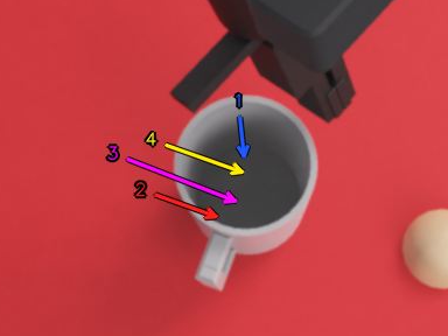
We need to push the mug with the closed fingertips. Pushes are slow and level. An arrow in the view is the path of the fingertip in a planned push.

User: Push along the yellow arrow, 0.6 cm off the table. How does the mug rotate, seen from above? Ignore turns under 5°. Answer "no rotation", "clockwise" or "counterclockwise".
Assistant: clockwise
